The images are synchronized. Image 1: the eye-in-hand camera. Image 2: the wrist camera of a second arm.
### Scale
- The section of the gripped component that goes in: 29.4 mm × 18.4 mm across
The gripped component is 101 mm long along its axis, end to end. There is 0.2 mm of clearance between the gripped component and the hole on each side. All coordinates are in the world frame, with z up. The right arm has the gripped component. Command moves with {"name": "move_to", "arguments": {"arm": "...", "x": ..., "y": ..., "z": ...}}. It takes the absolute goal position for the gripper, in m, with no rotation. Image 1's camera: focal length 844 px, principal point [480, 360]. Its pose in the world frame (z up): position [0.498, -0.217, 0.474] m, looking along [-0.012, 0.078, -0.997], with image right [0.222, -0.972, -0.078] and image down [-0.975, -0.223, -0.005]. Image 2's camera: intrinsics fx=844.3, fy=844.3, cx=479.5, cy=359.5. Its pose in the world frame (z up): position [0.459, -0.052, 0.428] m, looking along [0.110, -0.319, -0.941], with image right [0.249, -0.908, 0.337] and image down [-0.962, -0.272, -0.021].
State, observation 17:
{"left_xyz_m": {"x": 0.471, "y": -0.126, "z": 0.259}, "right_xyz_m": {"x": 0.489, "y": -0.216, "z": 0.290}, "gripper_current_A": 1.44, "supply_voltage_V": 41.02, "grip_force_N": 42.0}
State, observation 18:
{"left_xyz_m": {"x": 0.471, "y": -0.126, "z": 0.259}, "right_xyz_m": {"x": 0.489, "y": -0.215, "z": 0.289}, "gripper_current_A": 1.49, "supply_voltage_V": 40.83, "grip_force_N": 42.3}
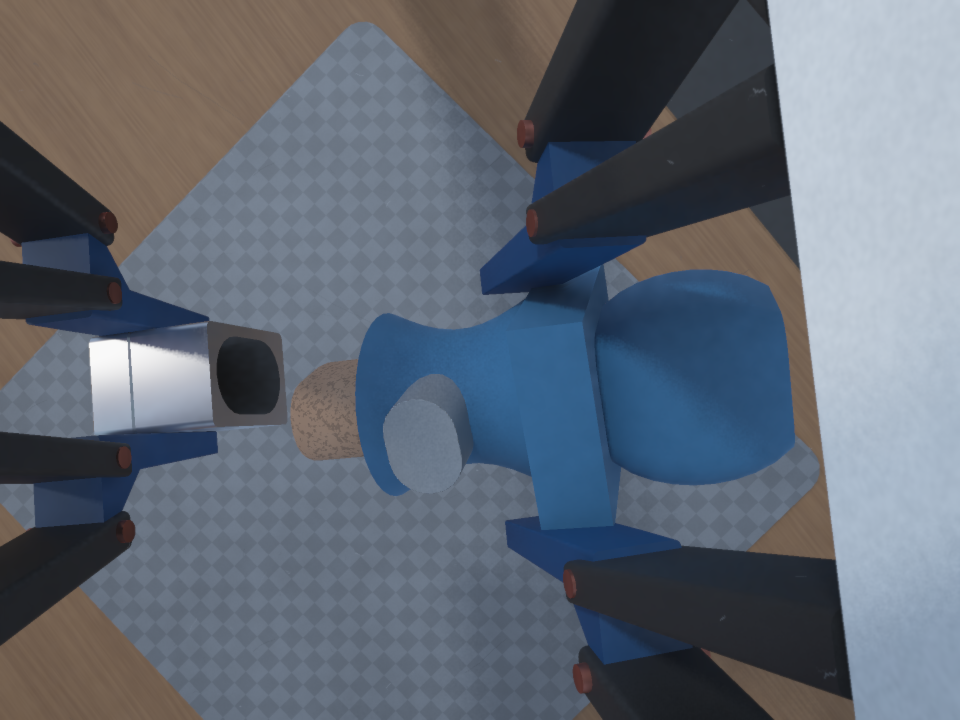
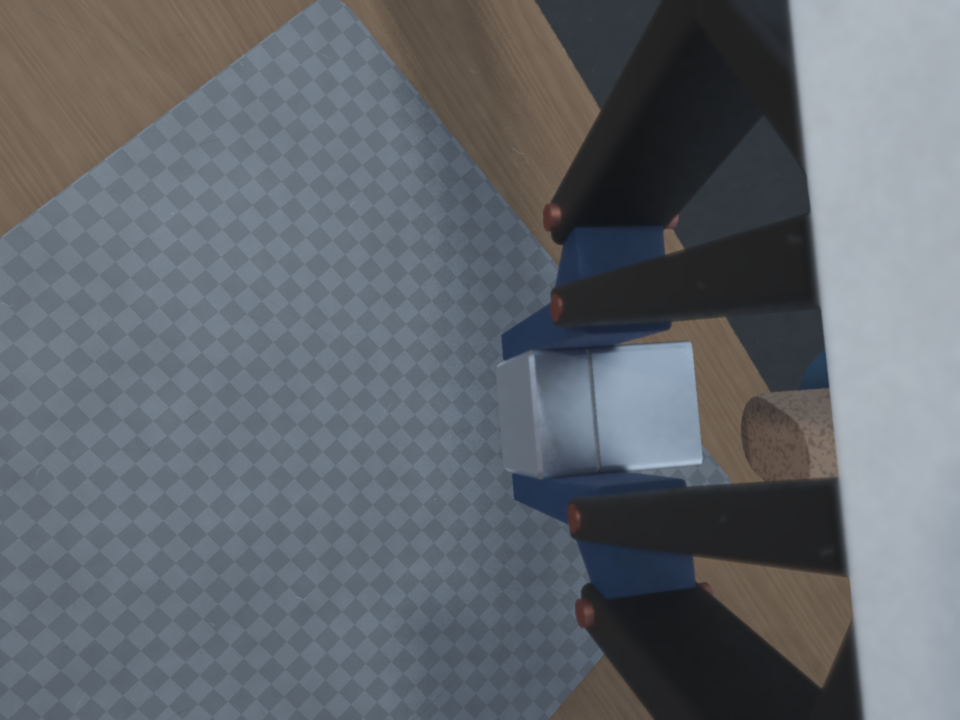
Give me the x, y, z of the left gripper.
{"x": 0.471, "y": -0.126, "z": 0.259}

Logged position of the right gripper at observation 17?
{"x": 0.489, "y": -0.216, "z": 0.290}

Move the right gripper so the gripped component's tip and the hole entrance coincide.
{"name": "move_to", "arguments": {"arm": "right", "x": 0.492, "y": -0.194, "z": 0.278}}
